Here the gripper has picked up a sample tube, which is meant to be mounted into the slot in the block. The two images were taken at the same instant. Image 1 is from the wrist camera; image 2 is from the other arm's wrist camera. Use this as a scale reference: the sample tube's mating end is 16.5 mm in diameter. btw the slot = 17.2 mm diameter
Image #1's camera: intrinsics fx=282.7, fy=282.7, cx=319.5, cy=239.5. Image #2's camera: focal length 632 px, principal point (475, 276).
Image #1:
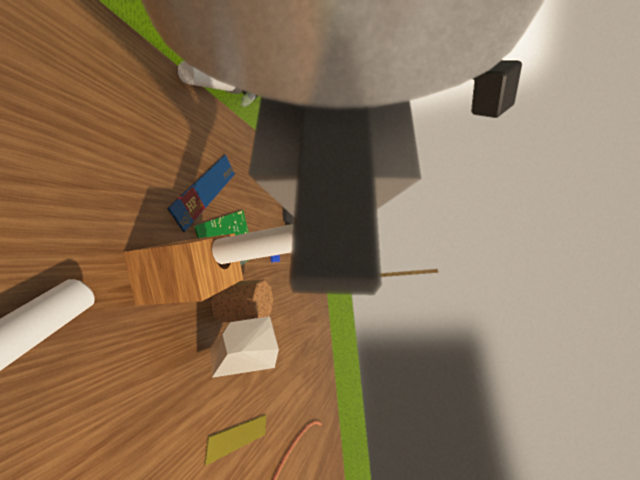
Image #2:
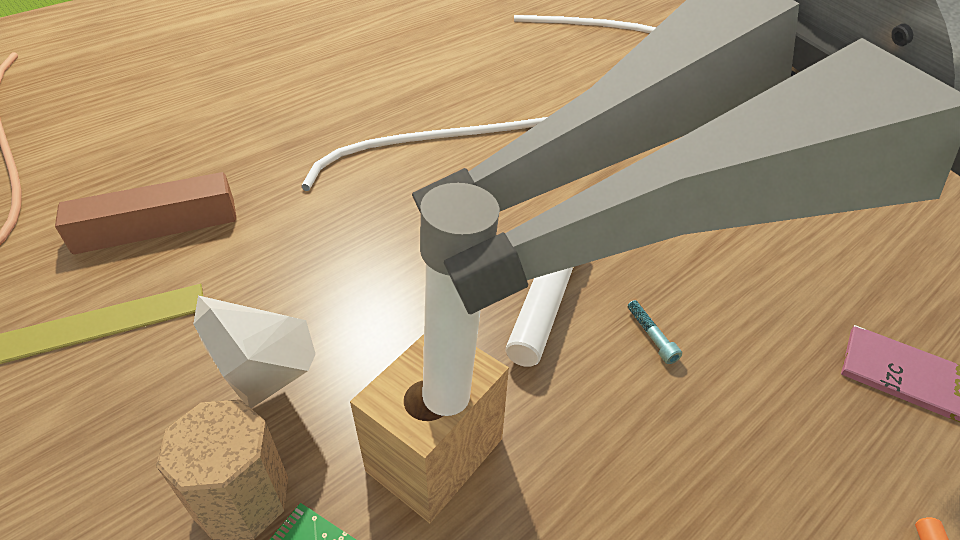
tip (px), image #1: (219, 251)
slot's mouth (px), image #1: (224, 256)
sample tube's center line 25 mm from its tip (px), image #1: (252, 245)
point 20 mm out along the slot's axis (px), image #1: (250, 253)
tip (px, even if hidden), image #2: (446, 396)
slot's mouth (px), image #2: (428, 399)
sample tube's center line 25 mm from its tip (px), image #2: (449, 353)
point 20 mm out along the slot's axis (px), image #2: (426, 365)
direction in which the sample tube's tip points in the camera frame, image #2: [-0.07, 0.69, 0.72]
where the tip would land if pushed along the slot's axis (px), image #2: (446, 397)
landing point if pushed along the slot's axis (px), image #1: (218, 251)
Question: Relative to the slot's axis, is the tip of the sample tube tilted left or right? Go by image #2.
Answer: left
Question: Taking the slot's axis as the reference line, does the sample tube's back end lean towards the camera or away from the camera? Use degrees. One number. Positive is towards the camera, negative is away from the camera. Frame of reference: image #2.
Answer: 1
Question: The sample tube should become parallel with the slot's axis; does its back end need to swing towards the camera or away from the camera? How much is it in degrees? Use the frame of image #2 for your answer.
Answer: 1° away
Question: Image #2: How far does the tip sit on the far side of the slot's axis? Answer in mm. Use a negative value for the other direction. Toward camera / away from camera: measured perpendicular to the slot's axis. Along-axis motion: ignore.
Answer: 0.5
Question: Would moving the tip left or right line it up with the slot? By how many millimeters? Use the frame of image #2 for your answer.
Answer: 6.3 mm left
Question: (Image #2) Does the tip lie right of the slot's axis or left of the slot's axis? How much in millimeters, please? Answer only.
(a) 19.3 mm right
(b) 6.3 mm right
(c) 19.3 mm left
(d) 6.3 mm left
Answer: b
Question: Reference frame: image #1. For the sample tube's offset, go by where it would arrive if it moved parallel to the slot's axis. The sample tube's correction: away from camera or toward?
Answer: Away from the camera.
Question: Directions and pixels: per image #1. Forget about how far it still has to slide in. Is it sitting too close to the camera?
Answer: Yes
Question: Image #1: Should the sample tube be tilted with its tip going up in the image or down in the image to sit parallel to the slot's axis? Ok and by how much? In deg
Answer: 3° up
